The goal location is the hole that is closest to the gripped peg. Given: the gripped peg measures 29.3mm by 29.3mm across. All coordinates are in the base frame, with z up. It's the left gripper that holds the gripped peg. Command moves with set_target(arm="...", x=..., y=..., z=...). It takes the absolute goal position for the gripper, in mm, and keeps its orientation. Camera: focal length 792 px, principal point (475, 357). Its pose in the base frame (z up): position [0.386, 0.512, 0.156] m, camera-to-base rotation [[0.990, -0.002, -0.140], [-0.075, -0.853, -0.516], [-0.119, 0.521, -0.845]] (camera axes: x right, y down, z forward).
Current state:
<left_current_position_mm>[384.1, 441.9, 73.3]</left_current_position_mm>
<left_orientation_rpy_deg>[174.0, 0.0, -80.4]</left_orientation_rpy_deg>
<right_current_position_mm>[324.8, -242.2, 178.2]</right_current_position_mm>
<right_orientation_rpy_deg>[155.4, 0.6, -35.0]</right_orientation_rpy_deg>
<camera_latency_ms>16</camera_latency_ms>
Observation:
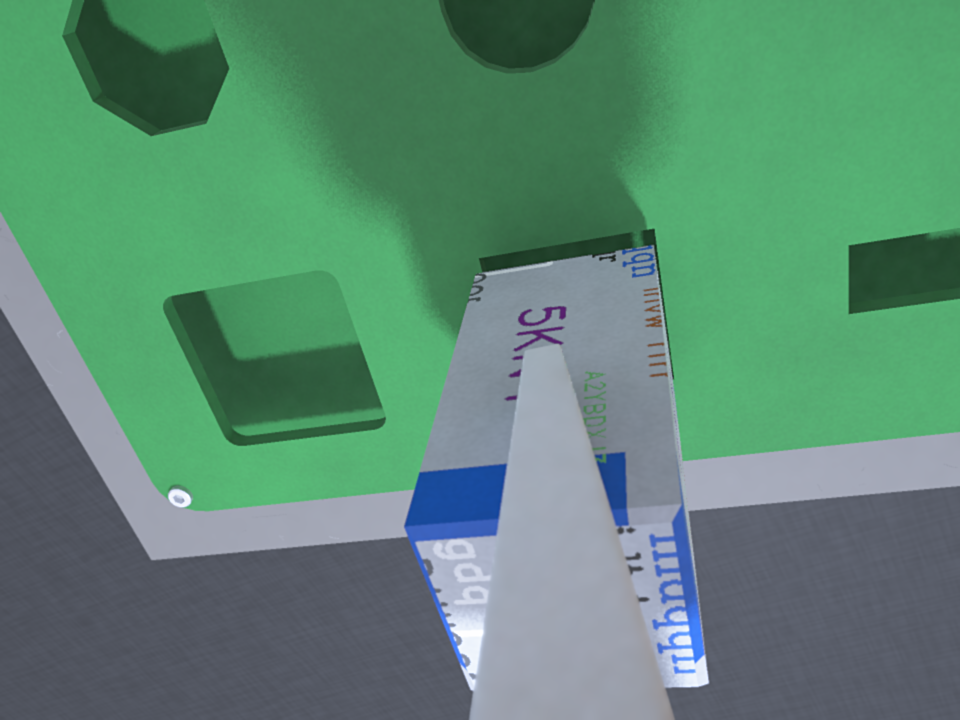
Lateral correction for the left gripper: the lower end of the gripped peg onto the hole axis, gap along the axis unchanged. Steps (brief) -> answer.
Now at [384.1, 441.9, 73.3]
Move by [0.1, 0.0, 0.0]
x: 384.1 + 0.1 = 384.2
y: 441.9 + 0.0 = 441.9
z: 73.3 + 0.0 = 73.3
Answer: set_target(arm="left", x=384.2, y=441.9, z=73.3)
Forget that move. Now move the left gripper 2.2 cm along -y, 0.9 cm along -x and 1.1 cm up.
set_target(arm="left", x=375.1, y=419.9, z=84.3)
